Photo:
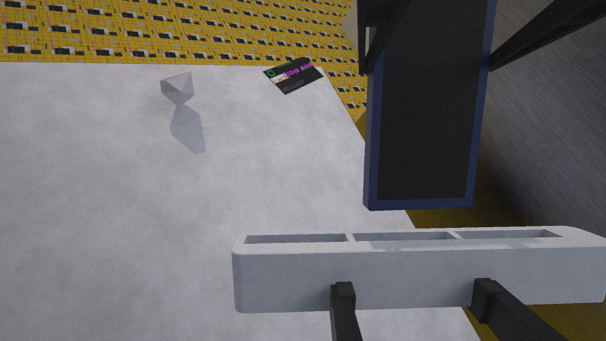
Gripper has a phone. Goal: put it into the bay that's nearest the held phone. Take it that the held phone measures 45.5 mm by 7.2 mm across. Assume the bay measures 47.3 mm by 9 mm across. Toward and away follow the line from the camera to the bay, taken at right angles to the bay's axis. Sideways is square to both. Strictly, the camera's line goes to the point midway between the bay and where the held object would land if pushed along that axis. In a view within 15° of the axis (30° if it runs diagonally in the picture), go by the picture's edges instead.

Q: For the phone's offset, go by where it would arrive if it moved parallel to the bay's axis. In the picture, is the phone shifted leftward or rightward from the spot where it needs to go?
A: It's shifted rightward.

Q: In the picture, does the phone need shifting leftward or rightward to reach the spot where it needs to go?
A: It needs shifting leftward.

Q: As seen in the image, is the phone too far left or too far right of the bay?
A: Too far right

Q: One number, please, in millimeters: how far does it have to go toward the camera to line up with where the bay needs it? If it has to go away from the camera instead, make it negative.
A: -6 mm
